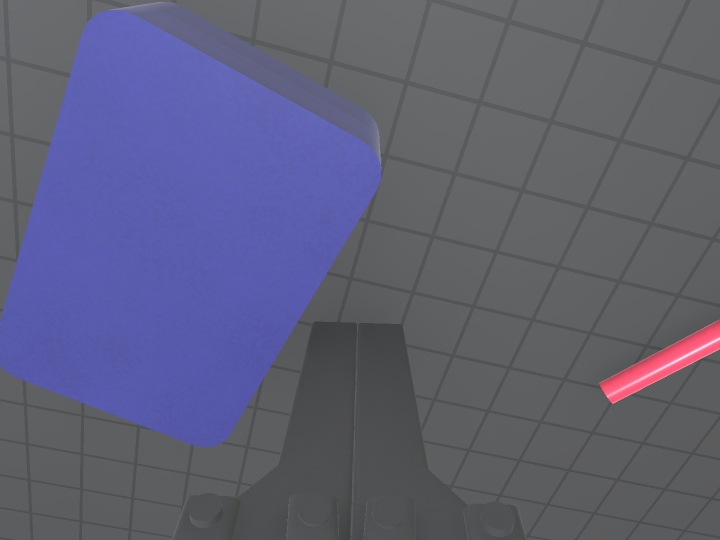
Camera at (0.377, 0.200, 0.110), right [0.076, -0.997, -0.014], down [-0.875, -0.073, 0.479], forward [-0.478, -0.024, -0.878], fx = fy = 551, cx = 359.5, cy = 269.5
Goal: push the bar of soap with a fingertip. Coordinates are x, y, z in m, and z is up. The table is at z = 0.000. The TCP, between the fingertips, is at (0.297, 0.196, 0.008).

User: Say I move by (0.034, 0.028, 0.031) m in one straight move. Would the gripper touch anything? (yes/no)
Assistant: yes
